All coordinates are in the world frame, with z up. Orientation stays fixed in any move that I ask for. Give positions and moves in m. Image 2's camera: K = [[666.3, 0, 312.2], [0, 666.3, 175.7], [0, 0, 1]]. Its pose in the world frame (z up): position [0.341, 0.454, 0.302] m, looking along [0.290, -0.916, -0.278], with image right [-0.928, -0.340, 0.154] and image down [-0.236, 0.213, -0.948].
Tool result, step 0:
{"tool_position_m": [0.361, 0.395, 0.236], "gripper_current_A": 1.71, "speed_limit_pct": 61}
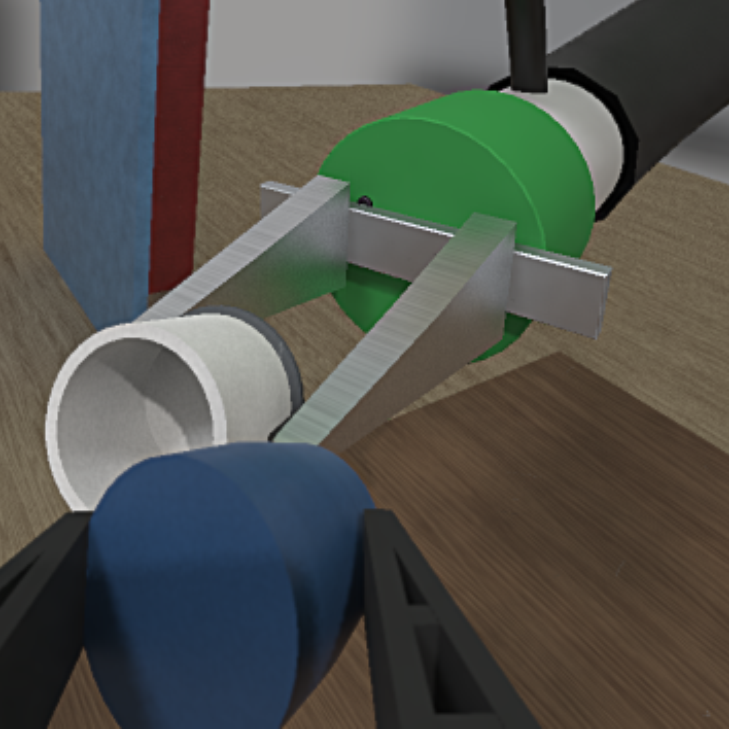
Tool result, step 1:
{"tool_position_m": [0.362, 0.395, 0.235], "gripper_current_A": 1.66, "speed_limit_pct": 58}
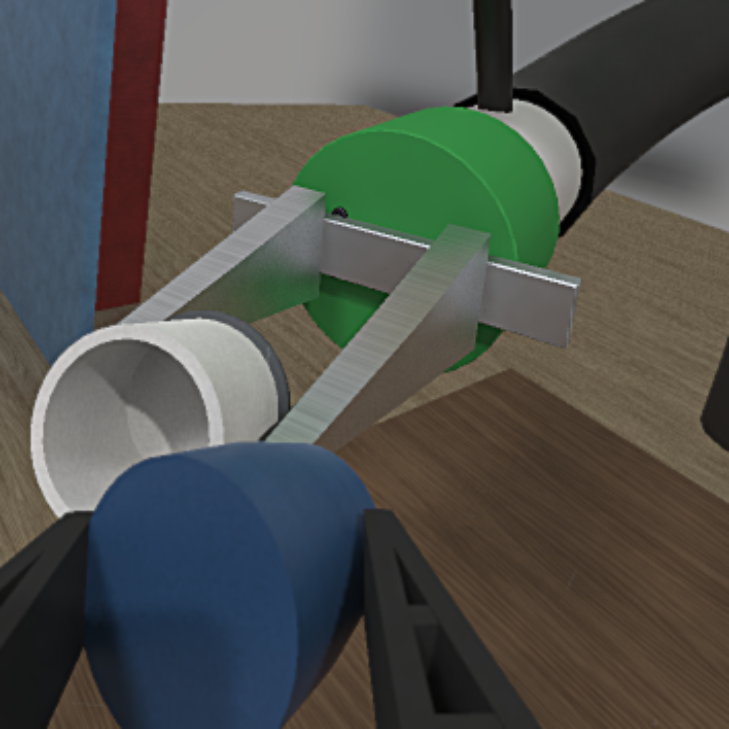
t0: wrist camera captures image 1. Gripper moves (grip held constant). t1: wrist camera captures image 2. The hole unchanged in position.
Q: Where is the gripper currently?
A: [0.362, 0.395, 0.235]
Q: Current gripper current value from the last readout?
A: 1.66 A
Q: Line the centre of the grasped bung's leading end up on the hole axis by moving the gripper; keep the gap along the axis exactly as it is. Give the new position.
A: [0.394, 0.394, 0.237]
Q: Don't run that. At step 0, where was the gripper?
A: [0.361, 0.395, 0.236]
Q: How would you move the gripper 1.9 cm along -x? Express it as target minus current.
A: [-0.019, 0.000, 0.000]
